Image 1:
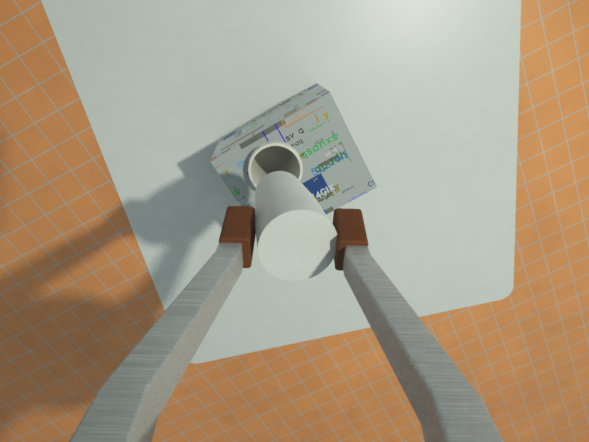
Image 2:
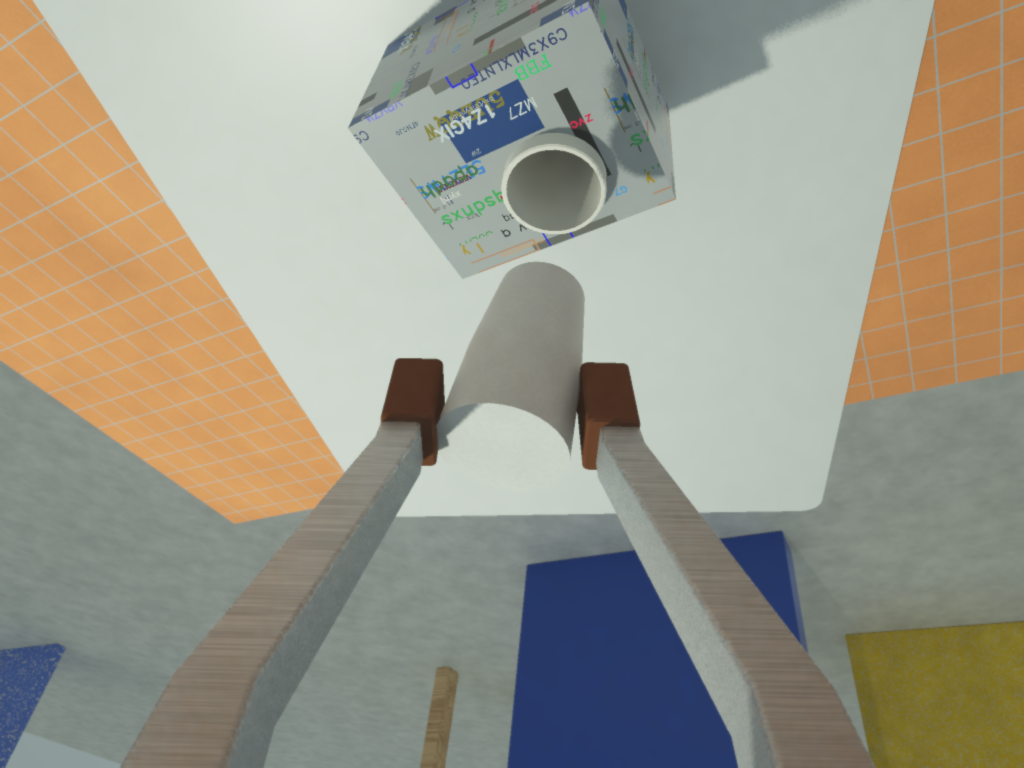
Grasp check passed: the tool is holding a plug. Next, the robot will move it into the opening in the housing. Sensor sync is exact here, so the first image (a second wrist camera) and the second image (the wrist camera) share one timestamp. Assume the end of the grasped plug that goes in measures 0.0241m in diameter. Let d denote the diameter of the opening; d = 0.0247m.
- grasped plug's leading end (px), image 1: (279, 193)
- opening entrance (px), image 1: (275, 170)
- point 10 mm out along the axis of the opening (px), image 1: (276, 176)
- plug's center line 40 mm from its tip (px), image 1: (296, 240)
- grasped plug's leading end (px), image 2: (541, 296)
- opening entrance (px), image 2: (553, 192)
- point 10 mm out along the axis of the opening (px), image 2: (550, 215)
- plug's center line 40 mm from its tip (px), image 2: (506, 431)
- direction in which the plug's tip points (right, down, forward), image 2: [0.20, -0.72, 0.67]
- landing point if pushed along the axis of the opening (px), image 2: (552, 197)
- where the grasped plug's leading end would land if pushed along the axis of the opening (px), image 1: (275, 167)
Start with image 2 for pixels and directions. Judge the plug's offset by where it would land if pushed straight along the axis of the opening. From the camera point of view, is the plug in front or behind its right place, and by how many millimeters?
Behind, 1 mm
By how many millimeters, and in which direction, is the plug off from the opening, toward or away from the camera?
1 mm away from the camera
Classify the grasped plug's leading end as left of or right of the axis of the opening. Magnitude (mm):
0 mm
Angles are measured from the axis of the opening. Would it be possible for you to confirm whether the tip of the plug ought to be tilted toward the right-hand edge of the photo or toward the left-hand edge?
It ought to be tilted toward the left-hand edge.
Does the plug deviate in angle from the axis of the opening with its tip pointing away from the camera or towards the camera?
away
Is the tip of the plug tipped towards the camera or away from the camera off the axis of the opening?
away
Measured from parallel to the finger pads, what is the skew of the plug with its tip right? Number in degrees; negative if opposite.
+10
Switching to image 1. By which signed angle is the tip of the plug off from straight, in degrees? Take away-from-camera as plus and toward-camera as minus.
-3°
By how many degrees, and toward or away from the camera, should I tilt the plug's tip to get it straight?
3 degrees, away from the camera.
